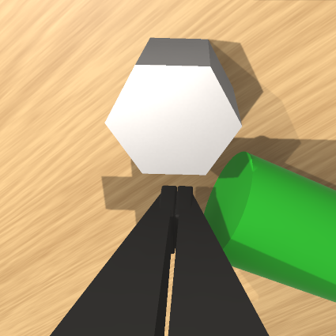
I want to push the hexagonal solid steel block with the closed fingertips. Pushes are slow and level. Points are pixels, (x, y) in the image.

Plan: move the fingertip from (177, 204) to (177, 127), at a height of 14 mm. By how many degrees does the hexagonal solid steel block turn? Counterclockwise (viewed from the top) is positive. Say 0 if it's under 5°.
0
